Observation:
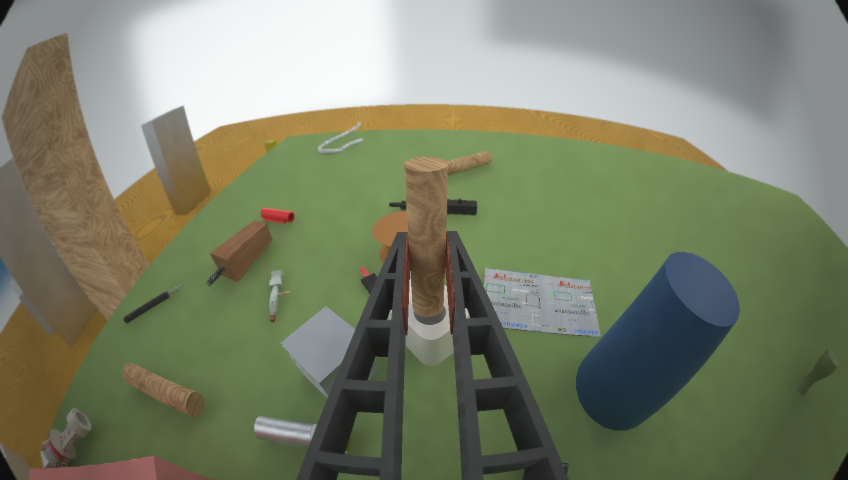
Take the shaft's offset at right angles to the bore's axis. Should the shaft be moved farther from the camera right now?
No

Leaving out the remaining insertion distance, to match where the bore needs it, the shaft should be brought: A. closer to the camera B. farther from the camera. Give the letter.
A

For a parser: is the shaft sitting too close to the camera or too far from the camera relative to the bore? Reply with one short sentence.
It is too far from the camera.

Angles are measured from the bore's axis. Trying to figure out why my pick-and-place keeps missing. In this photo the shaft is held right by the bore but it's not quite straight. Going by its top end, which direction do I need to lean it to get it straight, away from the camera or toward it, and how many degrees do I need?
Toward the camera, 4°

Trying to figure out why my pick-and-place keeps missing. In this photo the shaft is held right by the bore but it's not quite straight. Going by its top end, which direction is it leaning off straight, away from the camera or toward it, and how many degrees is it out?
Away from the camera, 4°

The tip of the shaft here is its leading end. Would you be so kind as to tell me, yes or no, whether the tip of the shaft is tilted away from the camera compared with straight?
No

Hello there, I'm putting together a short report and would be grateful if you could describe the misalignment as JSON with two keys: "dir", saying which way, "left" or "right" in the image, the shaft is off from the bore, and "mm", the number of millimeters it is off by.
{"dir": "left", "mm": 0.9}
